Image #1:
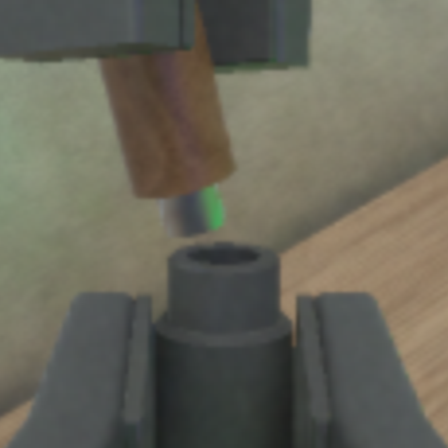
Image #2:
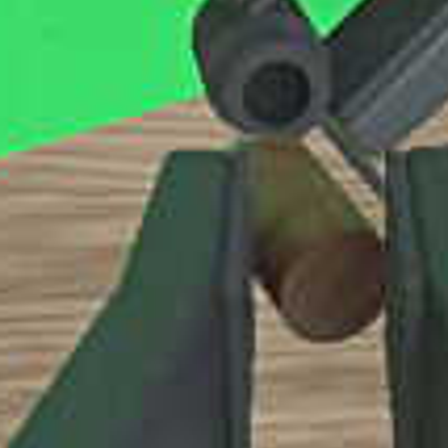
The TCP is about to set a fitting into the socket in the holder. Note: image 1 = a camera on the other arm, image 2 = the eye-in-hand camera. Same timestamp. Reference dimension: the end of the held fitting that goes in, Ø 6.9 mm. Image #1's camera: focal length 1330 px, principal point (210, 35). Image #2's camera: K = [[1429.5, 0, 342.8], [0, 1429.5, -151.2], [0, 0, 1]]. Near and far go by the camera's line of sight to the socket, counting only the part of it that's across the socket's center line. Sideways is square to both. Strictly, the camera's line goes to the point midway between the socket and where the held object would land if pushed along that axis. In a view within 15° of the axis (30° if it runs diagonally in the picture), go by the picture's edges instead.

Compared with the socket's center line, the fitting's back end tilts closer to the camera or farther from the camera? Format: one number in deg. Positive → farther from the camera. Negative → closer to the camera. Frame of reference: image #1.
-5
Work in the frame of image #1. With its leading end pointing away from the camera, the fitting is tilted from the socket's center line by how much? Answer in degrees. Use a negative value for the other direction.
5
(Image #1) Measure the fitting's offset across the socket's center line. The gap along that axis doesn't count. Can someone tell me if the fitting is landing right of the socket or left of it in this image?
It's landing left of it.
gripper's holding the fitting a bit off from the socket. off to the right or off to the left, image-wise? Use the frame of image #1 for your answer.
to the left
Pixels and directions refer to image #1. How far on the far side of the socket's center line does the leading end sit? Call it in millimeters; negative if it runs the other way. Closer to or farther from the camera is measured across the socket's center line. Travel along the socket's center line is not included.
7
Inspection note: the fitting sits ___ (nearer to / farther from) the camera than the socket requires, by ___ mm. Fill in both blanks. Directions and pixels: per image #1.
Farther from, 7 mm
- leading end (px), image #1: (195, 226)
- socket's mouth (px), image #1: (224, 255)
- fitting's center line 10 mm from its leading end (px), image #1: (174, 141)
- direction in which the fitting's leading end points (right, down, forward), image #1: [0.23, 0.96, 0.17]
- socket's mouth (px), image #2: (277, 94)
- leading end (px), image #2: (246, 161)
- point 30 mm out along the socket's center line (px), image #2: (328, 201)
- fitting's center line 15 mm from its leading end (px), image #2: (297, 229)
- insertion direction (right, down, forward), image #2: [-0.20, -0.16, 0.97]
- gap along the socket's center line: 1 mm
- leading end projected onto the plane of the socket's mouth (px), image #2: (245, 156)
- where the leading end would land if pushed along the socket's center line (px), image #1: (195, 238)
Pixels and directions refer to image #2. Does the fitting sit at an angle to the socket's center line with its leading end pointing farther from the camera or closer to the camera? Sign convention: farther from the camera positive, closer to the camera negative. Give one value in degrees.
-11
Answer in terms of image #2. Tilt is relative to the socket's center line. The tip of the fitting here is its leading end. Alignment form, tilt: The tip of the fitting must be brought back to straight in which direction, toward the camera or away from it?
The tip must be brought back 11° away from the camera.
